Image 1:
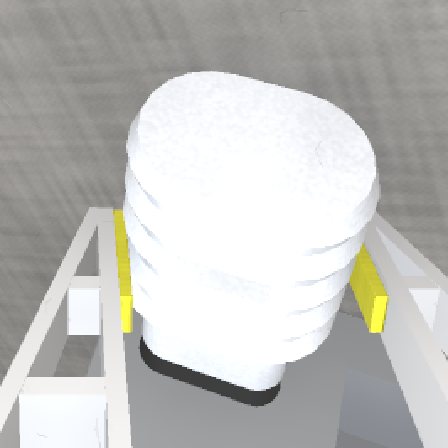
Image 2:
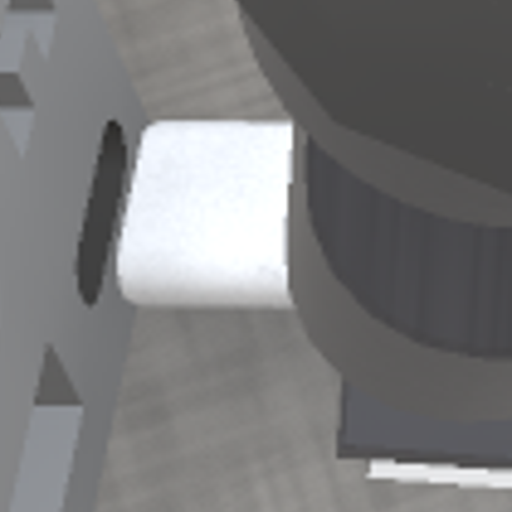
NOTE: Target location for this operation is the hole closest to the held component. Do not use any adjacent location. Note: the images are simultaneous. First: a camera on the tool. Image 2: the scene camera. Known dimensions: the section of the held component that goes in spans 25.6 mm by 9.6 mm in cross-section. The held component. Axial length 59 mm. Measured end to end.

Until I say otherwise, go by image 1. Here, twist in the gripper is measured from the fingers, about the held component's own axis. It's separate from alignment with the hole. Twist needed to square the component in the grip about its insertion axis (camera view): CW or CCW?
CCW
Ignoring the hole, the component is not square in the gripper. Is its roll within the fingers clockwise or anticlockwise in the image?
Clockwise
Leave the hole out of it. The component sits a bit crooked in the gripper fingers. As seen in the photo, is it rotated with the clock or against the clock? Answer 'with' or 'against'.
with
